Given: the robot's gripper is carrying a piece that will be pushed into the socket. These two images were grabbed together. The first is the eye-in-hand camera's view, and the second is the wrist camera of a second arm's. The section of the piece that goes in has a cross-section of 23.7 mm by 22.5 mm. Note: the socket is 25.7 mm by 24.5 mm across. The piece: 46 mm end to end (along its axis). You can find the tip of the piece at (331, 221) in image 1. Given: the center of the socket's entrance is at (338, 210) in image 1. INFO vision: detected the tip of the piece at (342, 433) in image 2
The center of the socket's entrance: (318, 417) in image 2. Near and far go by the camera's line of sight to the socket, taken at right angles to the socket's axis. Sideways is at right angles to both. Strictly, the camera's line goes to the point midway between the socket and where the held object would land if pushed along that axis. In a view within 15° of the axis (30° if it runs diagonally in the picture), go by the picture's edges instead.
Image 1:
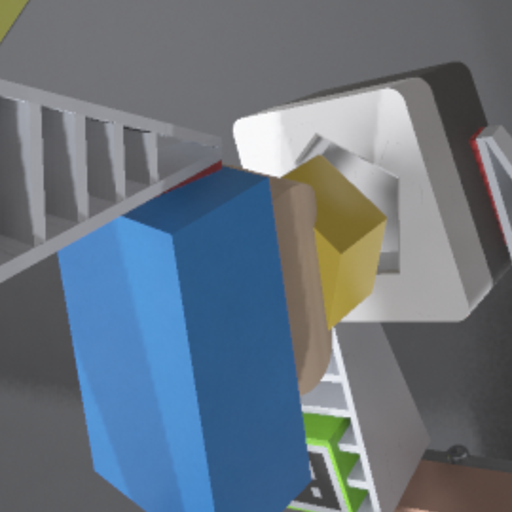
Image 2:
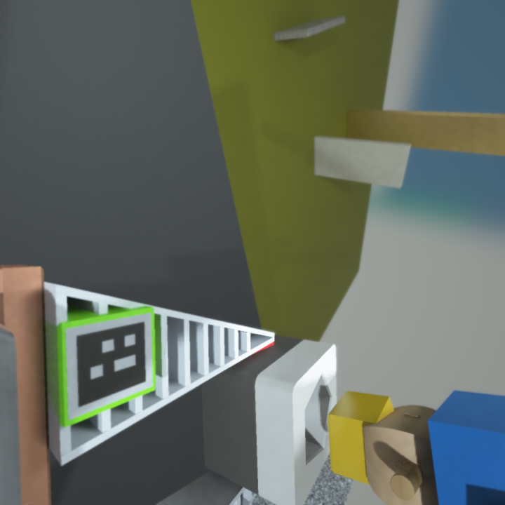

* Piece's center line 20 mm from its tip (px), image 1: (256, 274)
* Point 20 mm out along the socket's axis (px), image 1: (280, 245)
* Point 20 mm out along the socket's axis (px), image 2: (385, 438)
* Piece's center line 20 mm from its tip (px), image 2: (414, 450)
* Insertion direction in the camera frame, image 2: [-0.84, 0.00, 0.54]
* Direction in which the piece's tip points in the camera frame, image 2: [-0.76, 0.16, 0.63]
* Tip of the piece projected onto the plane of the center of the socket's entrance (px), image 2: (319, 425)
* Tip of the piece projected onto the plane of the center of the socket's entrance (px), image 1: (352, 208)
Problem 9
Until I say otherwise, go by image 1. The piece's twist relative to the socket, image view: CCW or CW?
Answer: CW
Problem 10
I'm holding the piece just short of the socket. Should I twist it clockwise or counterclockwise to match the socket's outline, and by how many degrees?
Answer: Counterclockwise, 15 degrees.
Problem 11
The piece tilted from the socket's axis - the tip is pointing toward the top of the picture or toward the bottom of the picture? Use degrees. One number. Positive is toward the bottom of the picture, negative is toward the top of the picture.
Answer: -2
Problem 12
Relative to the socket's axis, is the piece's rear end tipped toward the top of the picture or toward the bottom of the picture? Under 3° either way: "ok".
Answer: ok
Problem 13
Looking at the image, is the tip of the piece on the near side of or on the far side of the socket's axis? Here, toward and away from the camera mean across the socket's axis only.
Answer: Near side
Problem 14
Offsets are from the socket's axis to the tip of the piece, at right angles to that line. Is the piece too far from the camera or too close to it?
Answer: Too close to the camera, by 3 mm.
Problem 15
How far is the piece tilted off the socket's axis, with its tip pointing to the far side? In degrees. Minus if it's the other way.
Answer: -11
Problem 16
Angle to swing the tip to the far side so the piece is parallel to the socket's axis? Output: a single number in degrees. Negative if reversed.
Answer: +11
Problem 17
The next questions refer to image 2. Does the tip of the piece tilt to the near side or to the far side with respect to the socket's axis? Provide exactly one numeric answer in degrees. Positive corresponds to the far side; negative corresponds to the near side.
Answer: +10
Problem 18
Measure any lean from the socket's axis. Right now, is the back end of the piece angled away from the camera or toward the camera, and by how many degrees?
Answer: Toward the camera, 10 degrees
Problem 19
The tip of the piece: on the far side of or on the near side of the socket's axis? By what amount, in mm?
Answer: 2 mm to the far side
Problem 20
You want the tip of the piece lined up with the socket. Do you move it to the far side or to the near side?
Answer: Near side
